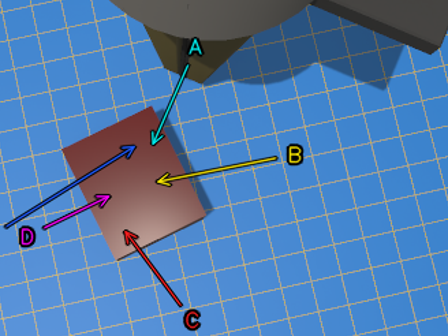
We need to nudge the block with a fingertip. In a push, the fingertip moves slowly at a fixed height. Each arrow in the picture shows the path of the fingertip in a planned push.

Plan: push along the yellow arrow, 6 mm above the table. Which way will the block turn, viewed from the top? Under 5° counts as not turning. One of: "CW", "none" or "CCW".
none
